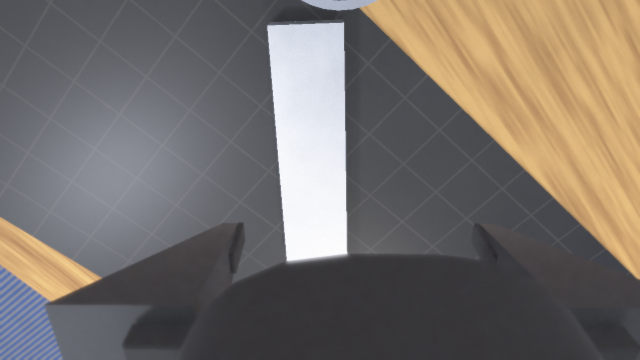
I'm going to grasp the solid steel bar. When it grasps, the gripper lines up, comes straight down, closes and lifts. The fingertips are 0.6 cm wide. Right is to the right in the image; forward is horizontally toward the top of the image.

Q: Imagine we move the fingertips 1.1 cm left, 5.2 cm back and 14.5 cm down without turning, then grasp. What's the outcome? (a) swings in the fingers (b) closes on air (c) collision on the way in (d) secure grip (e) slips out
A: b

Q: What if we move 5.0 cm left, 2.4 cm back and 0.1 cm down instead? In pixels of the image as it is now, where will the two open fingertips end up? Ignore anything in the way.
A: (88, 295) and (295, 296)

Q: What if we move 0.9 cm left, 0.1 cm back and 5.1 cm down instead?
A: (241, 158) and (407, 159)

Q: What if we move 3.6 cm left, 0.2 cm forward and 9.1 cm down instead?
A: (196, 117) and (334, 118)

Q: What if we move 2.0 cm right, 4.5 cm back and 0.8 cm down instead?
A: (318, 330) and (505, 331)

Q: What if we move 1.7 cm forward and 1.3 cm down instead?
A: (247, 154) and (467, 155)

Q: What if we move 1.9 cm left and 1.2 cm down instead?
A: (187, 209) and (397, 210)

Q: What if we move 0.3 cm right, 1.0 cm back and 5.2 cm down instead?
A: (276, 179) and (437, 180)
